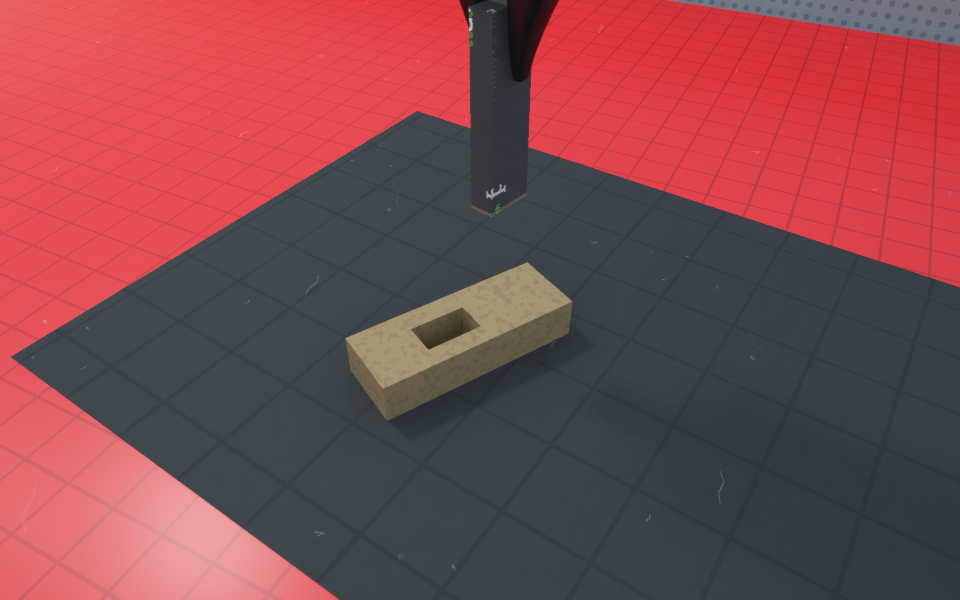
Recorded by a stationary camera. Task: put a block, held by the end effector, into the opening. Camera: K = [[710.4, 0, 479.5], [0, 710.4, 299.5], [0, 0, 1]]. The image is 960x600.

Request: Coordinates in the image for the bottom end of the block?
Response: (499, 202)
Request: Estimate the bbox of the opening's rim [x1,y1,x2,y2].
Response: [410, 307, 481, 349]
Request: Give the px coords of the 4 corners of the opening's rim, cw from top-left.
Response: (410, 329), (462, 307), (481, 326), (428, 349)
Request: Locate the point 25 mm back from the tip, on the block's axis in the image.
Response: (500, 139)
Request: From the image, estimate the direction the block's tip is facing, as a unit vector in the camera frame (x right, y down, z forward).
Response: [0.01, 0.78, 0.63]
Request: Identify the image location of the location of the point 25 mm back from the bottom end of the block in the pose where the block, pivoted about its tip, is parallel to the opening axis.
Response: (500, 140)
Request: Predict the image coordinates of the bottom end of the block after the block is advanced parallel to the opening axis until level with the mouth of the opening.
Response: (496, 306)
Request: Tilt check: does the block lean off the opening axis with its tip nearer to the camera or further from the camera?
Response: Nearer
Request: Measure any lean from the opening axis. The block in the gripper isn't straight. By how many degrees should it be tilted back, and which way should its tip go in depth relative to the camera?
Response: 2°, tip away from the camera
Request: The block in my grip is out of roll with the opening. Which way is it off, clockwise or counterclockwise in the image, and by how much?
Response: Counterclockwise, by 15°.
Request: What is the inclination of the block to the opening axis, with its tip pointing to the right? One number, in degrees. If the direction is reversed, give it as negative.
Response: 0
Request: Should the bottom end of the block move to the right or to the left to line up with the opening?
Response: Left
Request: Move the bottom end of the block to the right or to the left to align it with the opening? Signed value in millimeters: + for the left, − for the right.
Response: 21
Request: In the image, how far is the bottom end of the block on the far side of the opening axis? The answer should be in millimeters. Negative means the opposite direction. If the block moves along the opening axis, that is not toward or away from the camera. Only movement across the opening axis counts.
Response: 13
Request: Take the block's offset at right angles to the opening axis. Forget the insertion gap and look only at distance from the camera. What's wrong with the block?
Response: Too far from the camera.
